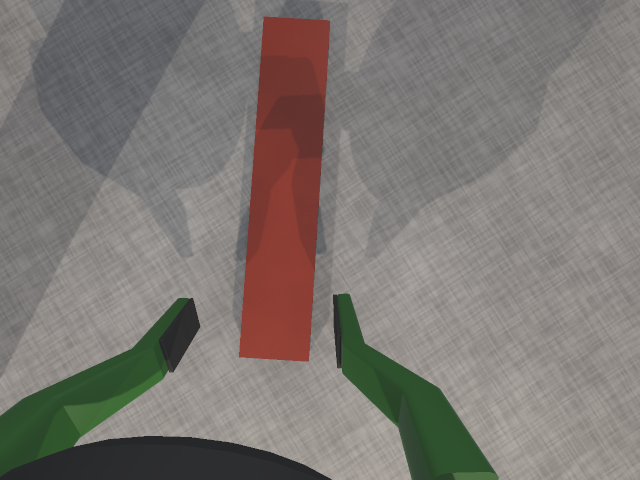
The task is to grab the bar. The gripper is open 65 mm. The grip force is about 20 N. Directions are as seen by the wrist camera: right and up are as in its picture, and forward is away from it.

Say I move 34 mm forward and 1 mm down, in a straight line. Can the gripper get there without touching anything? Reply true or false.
false

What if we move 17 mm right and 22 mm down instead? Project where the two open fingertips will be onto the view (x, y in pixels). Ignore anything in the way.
(232, 358) and (368, 355)
